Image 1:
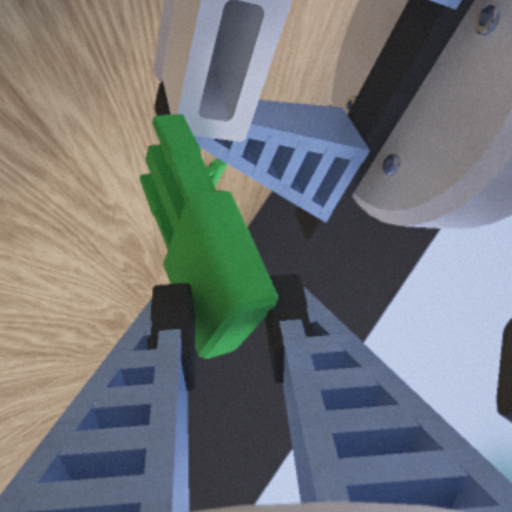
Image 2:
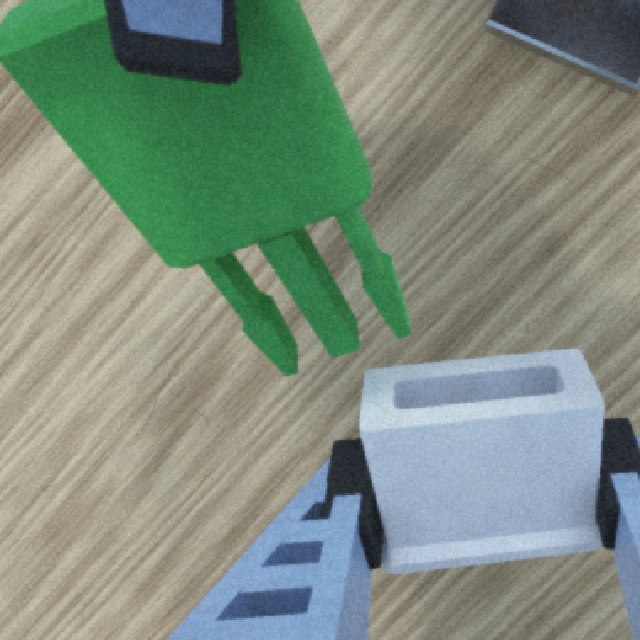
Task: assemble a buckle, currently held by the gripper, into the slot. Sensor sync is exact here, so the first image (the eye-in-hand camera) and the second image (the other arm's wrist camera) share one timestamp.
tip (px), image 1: (159, 149)
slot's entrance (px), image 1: (229, 66)
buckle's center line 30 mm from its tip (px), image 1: (216, 284)
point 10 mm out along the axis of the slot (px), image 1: (240, 98)
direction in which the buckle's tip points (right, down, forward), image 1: [-0.37, -0.90, 0.23]
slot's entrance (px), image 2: (478, 386)
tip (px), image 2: (346, 341)
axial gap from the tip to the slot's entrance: 2.9 mm
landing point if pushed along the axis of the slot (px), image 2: (350, 361)
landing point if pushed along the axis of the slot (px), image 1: (158, 140)
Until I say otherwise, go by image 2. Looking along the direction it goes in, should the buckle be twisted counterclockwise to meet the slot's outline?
No.
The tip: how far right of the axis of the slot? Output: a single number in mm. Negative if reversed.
-15.7
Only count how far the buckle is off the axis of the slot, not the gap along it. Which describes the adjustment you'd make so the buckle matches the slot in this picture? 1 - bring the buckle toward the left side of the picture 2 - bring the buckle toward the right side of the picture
2
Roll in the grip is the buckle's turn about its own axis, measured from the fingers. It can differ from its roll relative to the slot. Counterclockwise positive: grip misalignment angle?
-20°
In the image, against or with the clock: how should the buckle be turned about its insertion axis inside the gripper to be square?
against the clock
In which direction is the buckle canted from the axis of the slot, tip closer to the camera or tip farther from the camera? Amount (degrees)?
farther, 15 degrees
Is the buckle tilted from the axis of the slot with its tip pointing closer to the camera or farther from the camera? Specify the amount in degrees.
farther, 15 degrees
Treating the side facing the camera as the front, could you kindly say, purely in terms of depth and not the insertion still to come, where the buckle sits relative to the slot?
Behind it
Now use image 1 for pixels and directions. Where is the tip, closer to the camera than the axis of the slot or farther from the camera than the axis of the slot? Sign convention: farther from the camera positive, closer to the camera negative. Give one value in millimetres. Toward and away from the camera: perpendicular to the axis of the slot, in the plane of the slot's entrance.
10.2
